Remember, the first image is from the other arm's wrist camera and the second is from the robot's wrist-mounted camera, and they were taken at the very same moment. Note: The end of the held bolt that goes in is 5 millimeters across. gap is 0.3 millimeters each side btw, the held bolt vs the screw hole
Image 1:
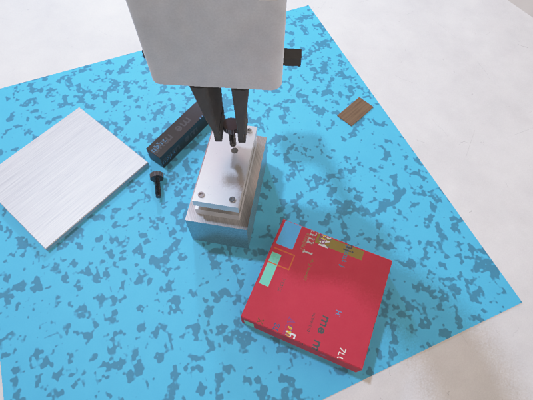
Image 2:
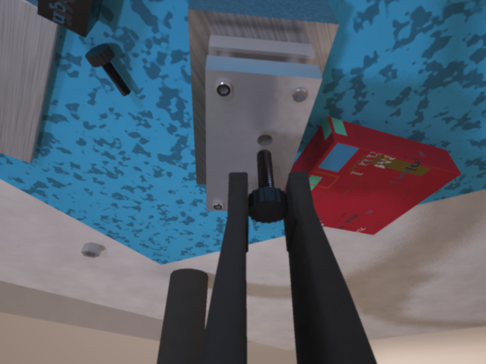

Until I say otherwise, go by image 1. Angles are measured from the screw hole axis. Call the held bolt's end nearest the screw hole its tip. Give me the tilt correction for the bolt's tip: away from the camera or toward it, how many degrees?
Away from the camera, 2°

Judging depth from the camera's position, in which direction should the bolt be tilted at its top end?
Toward the camera's position

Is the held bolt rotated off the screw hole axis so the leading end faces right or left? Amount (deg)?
0°

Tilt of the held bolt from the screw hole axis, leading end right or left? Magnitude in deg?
0°
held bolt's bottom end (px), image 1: (232, 144)
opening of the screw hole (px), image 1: (234, 150)
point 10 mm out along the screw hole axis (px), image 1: (233, 142)
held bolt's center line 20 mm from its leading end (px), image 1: (231, 127)
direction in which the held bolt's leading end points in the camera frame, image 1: [-0.01, 0.50, 0.86]
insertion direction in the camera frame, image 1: [-0.01, 0.48, 0.88]
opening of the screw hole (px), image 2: (264, 140)
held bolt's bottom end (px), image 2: (263, 154)
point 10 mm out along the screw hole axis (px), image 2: (266, 160)
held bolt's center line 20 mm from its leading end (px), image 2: (267, 201)
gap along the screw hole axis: 7.3 mm
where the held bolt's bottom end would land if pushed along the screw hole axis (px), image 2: (262, 139)
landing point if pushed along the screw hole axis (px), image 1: (233, 150)

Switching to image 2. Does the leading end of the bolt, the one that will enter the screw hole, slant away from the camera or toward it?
away

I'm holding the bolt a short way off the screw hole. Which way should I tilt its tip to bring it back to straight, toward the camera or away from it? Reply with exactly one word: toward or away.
toward
